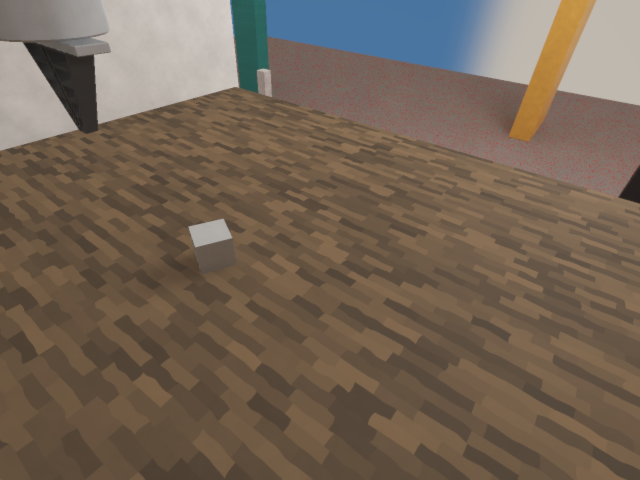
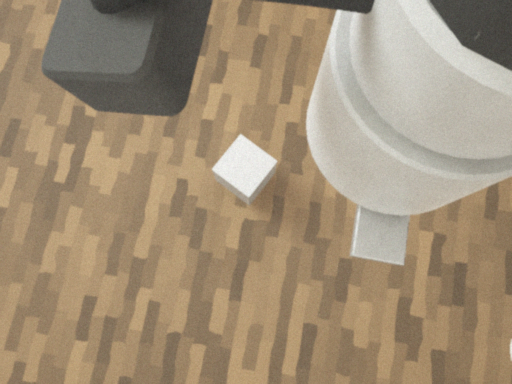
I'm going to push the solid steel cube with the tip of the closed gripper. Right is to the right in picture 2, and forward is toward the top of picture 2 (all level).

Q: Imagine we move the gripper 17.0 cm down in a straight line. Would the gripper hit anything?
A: No.
